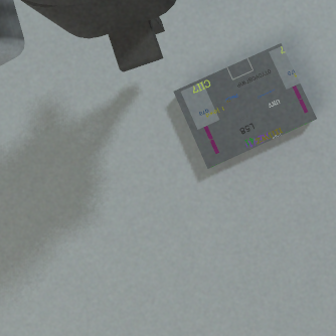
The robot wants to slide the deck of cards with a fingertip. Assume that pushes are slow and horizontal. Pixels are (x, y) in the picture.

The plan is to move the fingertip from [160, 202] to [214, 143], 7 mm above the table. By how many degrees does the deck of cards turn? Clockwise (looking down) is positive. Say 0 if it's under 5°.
0
